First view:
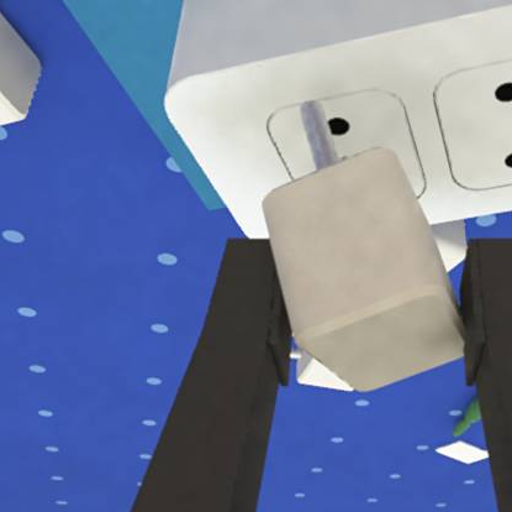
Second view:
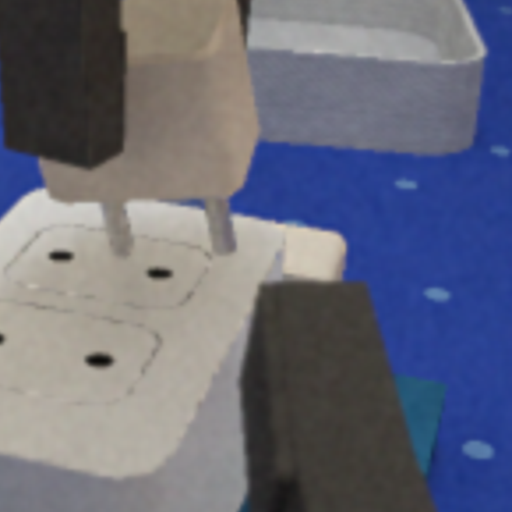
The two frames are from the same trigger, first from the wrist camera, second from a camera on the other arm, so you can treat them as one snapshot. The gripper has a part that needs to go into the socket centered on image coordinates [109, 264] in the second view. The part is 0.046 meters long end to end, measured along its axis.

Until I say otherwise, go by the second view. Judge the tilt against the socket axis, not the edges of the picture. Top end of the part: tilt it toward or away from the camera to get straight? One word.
away
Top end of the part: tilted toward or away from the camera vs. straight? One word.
toward
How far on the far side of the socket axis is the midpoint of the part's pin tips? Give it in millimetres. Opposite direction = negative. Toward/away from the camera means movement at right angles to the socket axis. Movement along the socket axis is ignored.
-2.0
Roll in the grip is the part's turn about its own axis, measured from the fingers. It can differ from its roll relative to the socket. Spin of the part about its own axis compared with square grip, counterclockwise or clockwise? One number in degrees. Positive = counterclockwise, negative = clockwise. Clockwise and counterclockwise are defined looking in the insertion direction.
16.4
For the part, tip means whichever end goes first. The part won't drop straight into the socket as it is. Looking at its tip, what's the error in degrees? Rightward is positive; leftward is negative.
+12.8°
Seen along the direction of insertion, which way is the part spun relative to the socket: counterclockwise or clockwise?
It's spun counterclockwise.
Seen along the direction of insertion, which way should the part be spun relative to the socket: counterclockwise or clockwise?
It should be spun clockwise.
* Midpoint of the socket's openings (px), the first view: (350, 159)
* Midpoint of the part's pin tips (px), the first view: (327, 135)
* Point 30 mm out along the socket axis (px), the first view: (351, 279)
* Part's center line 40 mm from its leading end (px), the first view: (384, 319)
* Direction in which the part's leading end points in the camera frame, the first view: [-0.27, -0.86, 0.43]
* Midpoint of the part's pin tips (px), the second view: (174, 251)
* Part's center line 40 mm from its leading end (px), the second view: (131, 55)
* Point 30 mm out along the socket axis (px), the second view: (114, 109)
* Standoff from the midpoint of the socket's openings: 4.2 mm
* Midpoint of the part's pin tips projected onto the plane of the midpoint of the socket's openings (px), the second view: (172, 272)
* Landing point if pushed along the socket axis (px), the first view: (327, 120)
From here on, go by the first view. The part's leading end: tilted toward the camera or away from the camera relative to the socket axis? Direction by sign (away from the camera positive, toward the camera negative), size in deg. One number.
-6.0
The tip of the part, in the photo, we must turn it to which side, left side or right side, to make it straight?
right
